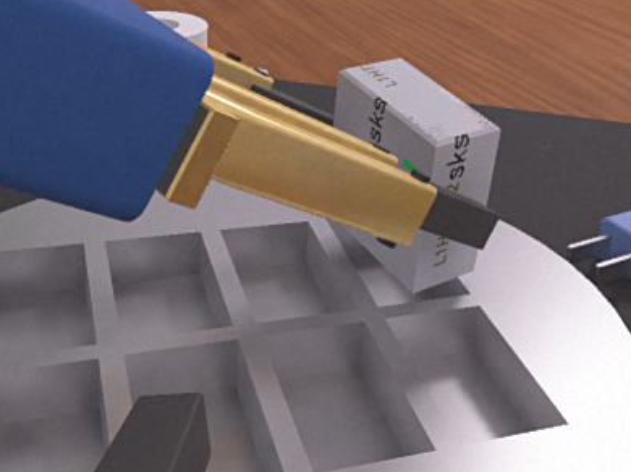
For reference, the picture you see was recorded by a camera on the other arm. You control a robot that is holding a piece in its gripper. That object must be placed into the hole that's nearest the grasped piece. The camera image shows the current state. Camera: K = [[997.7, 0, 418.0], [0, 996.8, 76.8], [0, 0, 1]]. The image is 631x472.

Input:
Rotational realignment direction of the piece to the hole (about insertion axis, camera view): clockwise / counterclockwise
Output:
clockwise
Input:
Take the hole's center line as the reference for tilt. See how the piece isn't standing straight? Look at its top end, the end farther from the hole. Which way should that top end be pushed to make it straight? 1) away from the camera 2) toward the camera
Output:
1
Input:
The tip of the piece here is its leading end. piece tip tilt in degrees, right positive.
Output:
-2.8
